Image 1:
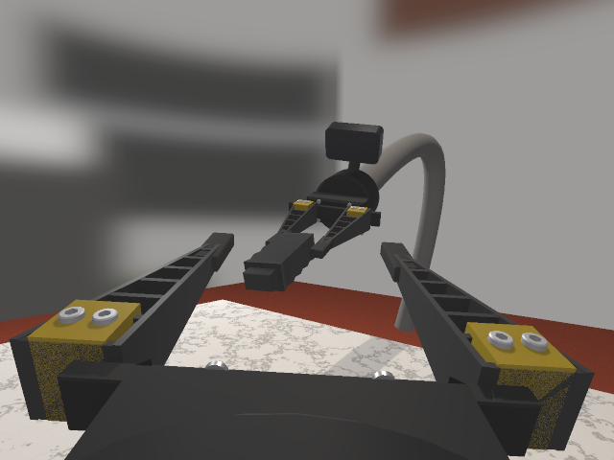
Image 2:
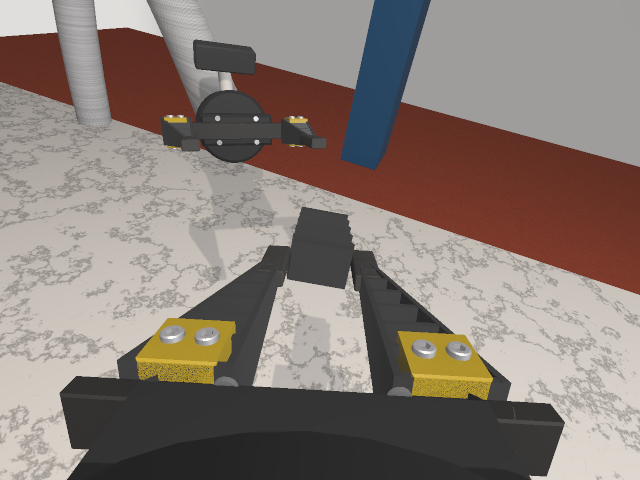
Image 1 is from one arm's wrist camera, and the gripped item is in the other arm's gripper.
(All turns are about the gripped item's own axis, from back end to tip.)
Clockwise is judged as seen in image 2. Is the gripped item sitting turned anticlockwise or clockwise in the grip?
Clockwise
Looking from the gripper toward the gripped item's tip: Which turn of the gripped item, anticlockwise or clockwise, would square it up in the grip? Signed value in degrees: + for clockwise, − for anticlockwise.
-7
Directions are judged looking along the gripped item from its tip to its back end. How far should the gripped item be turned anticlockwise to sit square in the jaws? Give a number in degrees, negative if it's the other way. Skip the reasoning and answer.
-7
